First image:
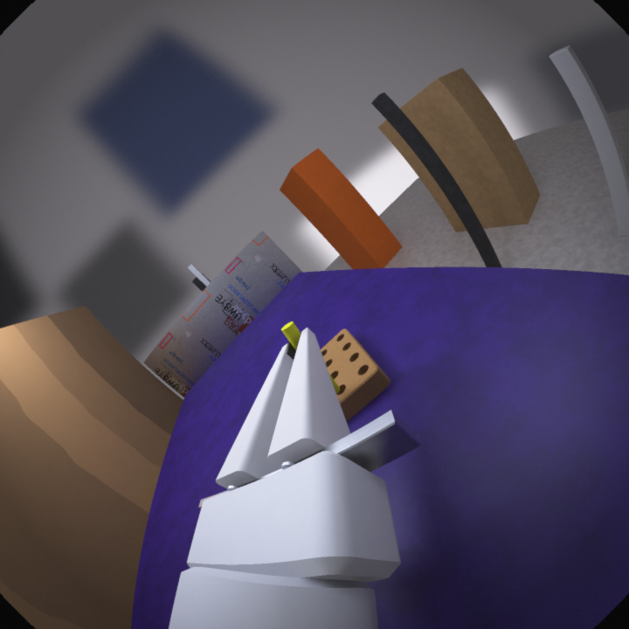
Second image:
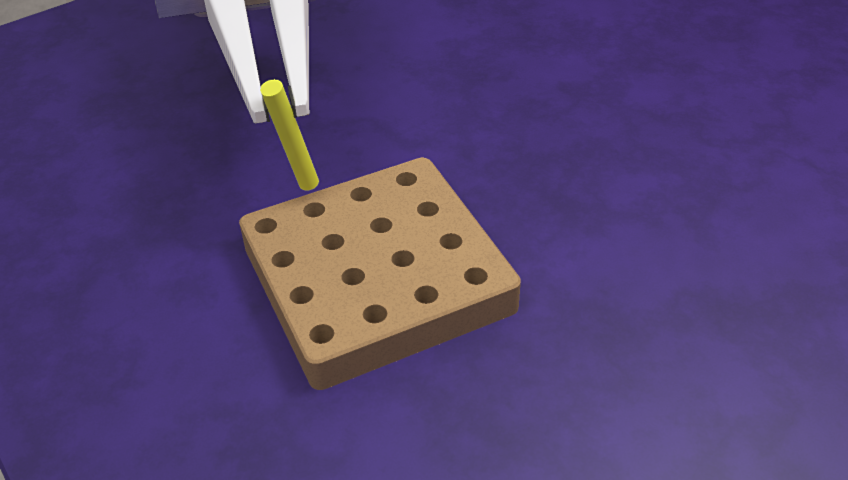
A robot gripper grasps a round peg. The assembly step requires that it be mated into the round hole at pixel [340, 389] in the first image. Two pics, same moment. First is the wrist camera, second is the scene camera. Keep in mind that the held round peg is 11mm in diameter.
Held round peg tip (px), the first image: (334, 391)
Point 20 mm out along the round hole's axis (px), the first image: (326, 377)
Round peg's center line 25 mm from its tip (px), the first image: (318, 370)
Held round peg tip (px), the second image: (308, 182)
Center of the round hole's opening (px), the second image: (314, 209)
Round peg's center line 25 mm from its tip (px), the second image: (296, 151)
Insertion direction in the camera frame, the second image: [0.02, 0.71, 0.70]
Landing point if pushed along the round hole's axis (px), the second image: (310, 196)
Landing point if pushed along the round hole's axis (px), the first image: (341, 397)

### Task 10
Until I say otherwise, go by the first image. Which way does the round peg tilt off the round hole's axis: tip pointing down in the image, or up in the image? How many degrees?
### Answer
11° down

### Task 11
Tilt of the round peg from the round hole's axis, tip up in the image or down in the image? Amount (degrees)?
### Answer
11° down

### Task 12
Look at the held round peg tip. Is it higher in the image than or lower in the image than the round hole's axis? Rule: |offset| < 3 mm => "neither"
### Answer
Lower

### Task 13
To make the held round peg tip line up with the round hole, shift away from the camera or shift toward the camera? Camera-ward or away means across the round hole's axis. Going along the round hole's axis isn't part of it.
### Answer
Away

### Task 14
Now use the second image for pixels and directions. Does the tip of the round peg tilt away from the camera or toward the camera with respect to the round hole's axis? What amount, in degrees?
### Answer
7° away
